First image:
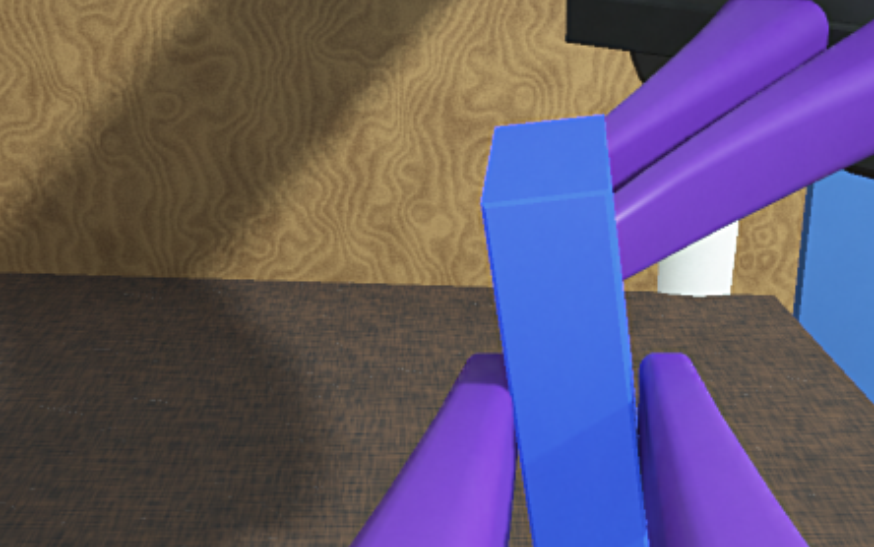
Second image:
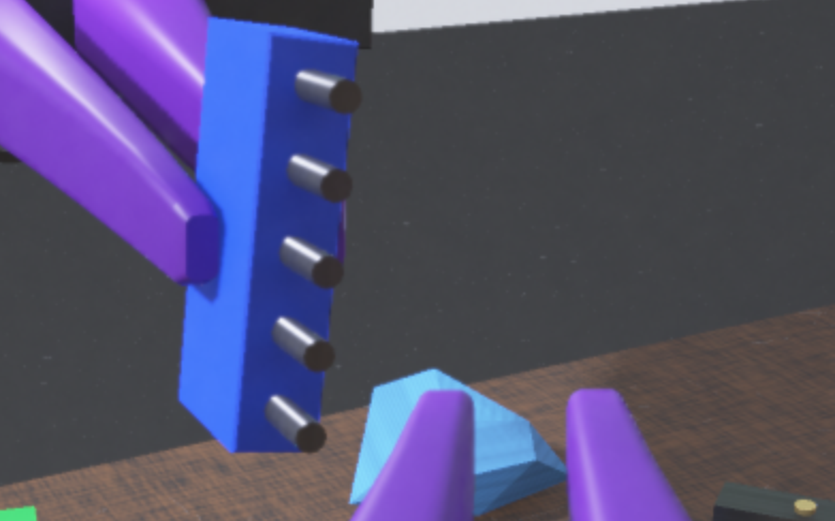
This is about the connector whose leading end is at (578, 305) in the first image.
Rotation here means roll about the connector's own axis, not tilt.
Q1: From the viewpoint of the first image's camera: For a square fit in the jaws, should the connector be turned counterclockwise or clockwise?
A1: clockwise
